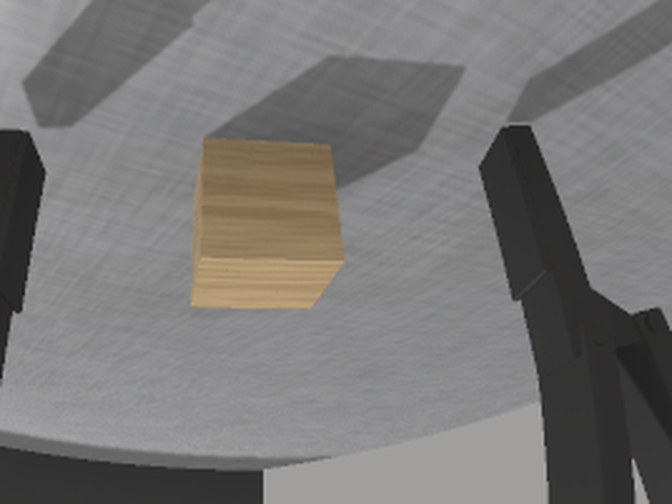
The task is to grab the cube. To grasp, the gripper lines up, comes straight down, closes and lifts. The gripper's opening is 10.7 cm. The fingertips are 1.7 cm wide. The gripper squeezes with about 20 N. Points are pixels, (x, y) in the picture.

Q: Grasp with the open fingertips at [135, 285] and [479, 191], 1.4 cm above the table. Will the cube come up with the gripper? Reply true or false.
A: false
